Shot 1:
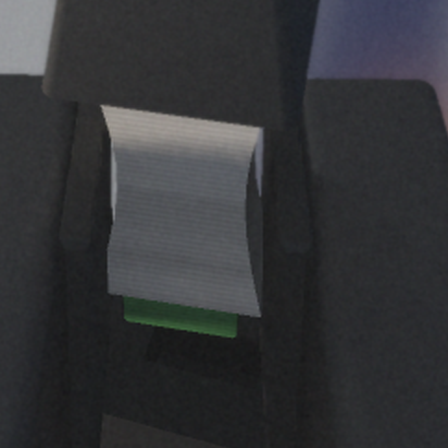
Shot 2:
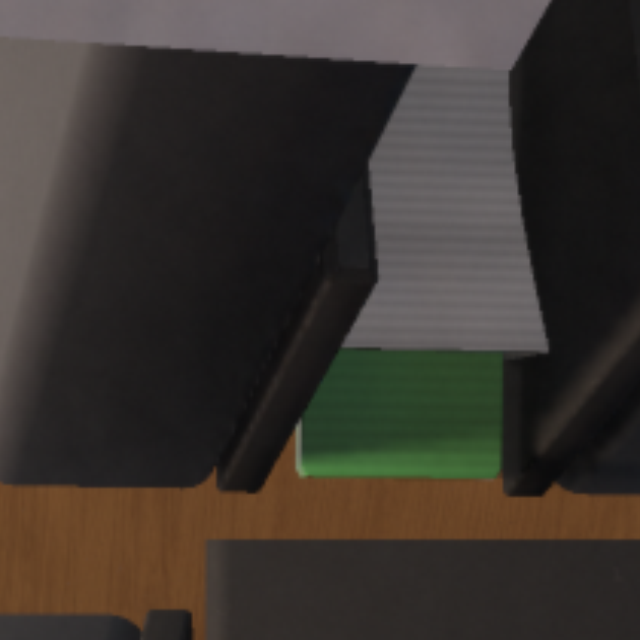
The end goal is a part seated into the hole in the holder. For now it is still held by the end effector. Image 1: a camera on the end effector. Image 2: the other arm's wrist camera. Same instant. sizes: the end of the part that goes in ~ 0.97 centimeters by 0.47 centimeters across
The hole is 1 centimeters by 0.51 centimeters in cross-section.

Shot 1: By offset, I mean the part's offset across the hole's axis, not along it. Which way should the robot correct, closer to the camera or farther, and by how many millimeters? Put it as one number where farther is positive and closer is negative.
-2.2 mm
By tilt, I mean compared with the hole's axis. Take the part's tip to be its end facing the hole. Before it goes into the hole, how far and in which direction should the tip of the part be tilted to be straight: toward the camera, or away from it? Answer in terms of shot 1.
2° toward the camera
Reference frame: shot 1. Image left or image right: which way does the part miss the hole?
Image left
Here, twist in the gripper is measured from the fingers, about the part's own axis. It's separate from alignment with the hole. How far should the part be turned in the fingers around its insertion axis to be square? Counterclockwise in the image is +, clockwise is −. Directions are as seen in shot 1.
10°
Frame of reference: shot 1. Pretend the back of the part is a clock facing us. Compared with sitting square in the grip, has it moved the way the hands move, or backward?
It has moved the way the hands move, 10°.
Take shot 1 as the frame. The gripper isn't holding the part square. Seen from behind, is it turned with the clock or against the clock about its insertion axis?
It's turned with the clock.
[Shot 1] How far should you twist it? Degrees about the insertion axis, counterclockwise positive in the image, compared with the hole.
-7
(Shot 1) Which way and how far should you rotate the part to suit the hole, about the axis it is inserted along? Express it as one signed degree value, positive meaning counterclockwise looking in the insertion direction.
-7°
